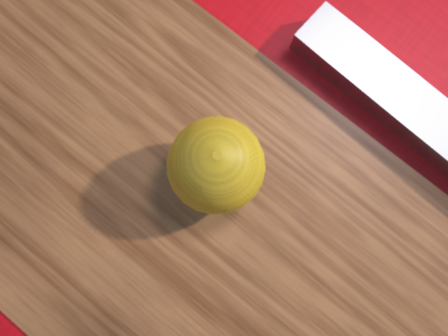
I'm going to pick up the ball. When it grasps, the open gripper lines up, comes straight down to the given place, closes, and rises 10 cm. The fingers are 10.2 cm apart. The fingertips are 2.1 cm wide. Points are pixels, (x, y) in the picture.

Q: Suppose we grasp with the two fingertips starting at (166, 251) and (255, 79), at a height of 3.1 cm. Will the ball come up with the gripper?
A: Yes
